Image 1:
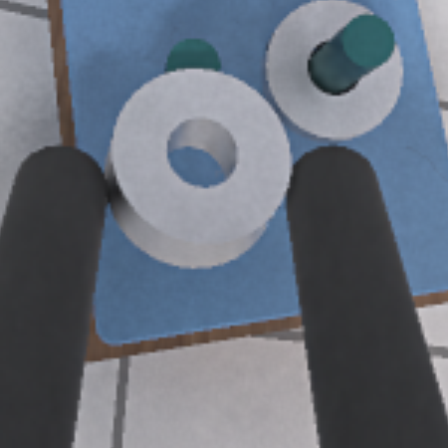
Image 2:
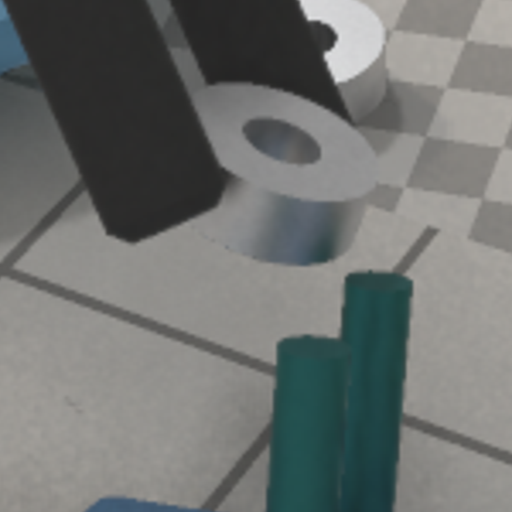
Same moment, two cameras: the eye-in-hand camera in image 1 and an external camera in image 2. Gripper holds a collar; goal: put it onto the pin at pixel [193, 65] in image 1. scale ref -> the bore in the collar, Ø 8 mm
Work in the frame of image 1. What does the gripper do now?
Swing the collar's back end 7° left and 20° down in the image, pivoting on its leading end. Shift the collar 0.6 mm right and 13.6 mm up in the image. Then guide it straight on.
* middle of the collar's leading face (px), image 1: (190, 180)
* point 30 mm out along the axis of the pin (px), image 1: (210, 24)
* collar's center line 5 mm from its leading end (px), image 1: (198, 162)
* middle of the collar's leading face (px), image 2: (256, 206)
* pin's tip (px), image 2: (378, 280)
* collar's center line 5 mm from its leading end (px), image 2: (272, 164)
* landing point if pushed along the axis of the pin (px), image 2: (253, 254)
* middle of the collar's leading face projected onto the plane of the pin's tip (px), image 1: (188, 181)
